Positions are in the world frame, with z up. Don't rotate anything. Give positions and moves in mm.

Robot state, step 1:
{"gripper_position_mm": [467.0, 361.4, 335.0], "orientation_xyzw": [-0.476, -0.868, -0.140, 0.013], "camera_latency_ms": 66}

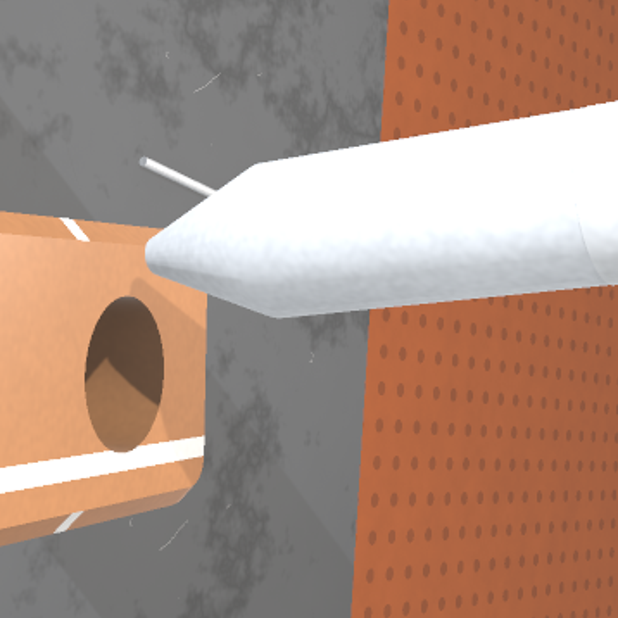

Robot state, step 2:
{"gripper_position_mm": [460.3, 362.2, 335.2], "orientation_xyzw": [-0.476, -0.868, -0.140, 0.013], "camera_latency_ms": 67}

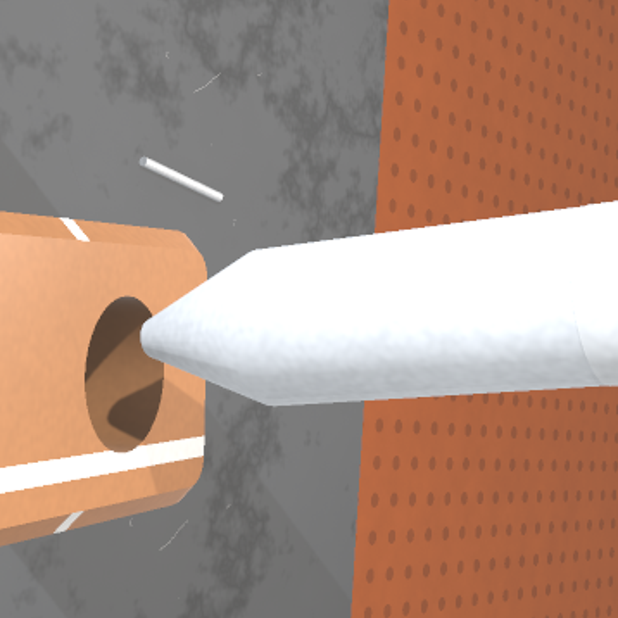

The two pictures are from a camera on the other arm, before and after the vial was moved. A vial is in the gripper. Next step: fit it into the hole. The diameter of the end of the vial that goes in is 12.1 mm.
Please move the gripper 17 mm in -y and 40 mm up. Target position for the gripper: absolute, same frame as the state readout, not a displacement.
[460.3, 345.2, 375.2]
